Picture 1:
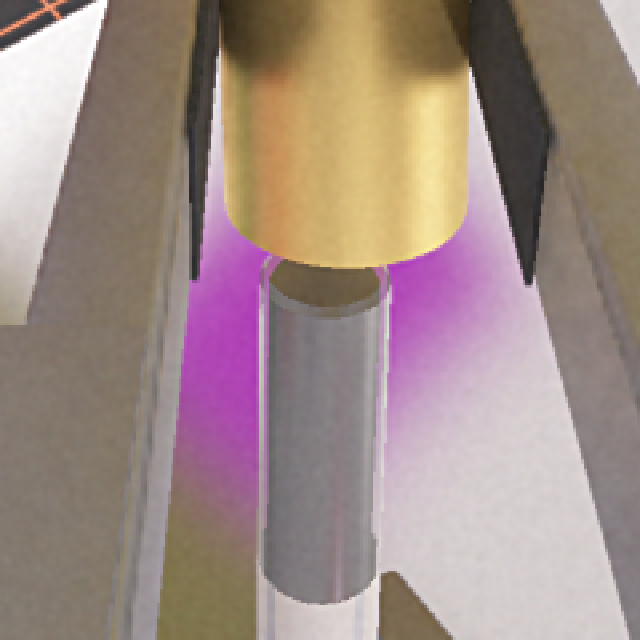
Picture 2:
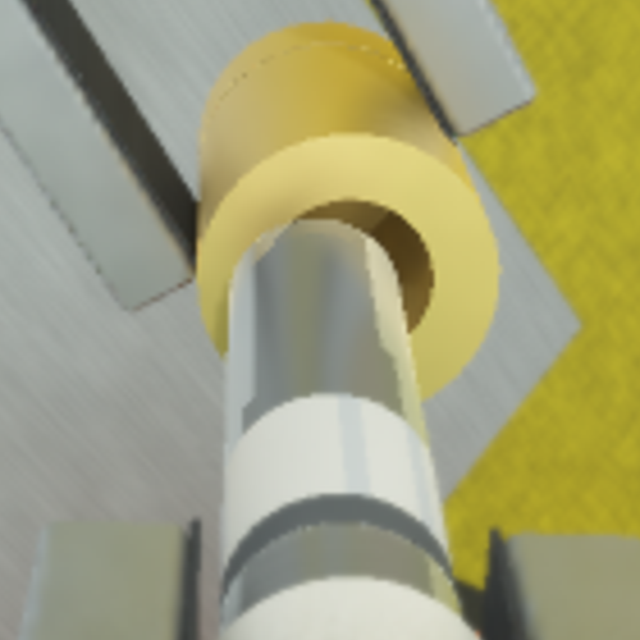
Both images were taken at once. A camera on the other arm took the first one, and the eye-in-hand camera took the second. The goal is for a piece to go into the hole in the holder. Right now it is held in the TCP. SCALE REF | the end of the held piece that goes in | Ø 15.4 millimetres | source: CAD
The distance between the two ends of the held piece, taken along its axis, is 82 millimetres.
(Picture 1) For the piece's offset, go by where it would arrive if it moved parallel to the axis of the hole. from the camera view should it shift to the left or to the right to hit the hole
to the right
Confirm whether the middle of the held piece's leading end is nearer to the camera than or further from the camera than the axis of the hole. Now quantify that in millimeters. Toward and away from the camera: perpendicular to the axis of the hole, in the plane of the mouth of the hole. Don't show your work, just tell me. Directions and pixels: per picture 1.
Nearer, 2.9 mm
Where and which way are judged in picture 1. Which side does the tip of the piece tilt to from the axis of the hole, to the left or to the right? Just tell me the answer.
Right
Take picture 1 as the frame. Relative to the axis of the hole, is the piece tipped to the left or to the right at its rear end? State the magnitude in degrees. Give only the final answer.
Left, 2°
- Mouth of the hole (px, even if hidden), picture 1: (345, 198)
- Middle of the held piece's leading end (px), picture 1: (325, 269)
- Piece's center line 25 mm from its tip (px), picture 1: (321, 448)
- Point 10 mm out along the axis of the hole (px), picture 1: (345, 272)
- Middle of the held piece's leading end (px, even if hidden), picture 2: (314, 295)
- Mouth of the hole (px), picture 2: (348, 281)
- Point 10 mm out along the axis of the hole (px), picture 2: (355, 317)
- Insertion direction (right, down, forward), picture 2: [-0.03, -0.36, 0.93]
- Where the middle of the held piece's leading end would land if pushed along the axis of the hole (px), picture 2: (310, 269)
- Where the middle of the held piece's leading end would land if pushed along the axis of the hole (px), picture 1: (324, 211)
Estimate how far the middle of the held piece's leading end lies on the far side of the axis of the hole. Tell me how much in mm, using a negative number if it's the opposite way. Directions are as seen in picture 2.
-1.8
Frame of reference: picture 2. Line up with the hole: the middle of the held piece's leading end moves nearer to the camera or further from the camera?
Further
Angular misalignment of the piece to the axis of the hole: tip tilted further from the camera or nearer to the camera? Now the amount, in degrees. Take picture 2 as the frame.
Nearer, 1°
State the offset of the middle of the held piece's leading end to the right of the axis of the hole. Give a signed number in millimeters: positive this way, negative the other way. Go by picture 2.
-3.4
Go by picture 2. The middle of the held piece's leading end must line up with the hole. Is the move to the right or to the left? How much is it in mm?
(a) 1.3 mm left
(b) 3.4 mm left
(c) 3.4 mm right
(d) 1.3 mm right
c
